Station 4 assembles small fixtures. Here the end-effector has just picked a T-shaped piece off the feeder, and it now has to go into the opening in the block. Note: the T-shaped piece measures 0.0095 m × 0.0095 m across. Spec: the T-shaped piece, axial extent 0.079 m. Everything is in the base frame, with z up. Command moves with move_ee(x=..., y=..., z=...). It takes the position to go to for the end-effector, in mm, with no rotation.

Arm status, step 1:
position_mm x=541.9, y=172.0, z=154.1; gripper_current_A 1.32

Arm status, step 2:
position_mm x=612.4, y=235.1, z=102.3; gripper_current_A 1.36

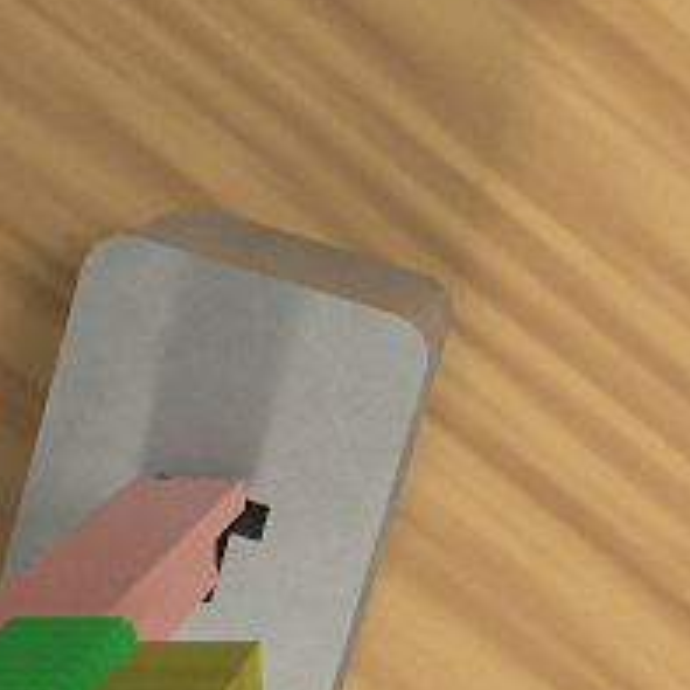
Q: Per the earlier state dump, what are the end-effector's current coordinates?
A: x=612.4, y=235.1, z=102.3
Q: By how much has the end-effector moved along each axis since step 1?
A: x=70.5, y=63.1, z=-51.8
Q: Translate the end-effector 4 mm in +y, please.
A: move_ee(x=612.4, y=239.1, z=102.3)
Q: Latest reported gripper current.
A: 1.36 A
